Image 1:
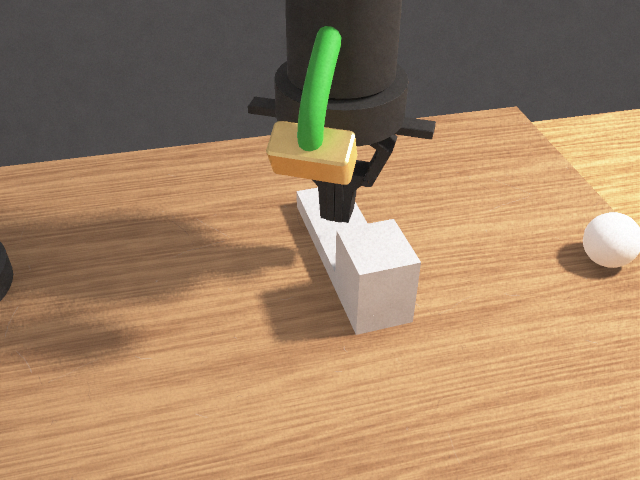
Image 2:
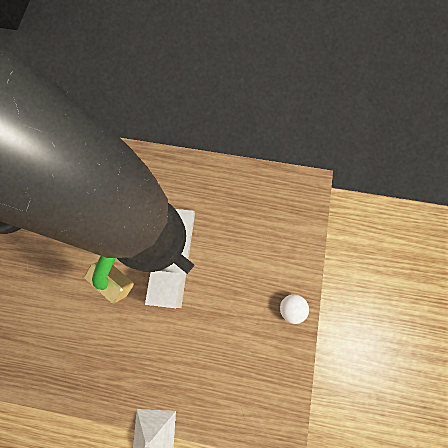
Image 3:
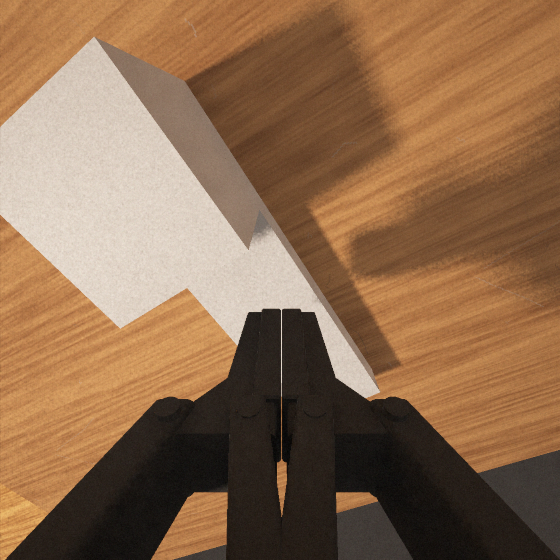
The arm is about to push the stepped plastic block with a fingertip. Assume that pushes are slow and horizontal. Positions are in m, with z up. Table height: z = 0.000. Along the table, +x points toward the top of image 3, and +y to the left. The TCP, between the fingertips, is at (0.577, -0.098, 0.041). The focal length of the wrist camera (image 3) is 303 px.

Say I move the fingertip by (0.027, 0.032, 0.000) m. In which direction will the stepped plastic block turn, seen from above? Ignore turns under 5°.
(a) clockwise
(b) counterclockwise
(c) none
c

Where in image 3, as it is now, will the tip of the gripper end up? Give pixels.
(166, 257)

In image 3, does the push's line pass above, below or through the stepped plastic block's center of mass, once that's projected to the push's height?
Through it
